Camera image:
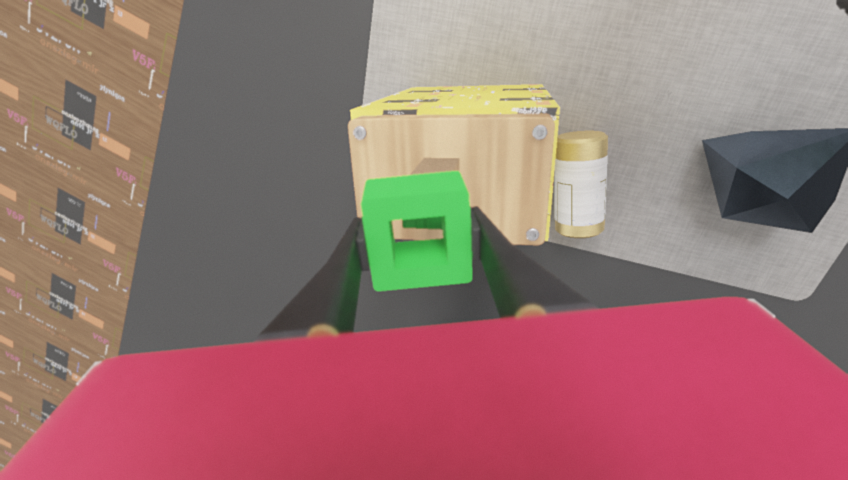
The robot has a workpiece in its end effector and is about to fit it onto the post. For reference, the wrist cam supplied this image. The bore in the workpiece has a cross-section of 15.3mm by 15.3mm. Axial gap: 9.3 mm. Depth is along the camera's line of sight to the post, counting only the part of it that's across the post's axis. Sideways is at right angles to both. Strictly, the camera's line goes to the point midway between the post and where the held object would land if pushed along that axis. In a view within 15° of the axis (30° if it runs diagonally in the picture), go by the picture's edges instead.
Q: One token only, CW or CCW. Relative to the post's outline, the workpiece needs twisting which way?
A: CW
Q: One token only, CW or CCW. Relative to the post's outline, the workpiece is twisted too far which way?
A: CCW
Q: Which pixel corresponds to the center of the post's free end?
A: (422, 208)
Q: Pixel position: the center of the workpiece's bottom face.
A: (416, 218)
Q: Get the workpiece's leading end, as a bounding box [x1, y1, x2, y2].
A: [364, 170, 464, 262]
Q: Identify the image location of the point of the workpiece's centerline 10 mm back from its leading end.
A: (418, 232)
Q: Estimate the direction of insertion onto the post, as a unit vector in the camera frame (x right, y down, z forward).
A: [0.19, -0.40, 0.90]
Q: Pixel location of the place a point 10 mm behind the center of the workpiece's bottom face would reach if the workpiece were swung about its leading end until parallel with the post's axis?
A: (409, 230)
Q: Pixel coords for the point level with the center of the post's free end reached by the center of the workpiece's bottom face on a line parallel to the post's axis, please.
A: (422, 208)
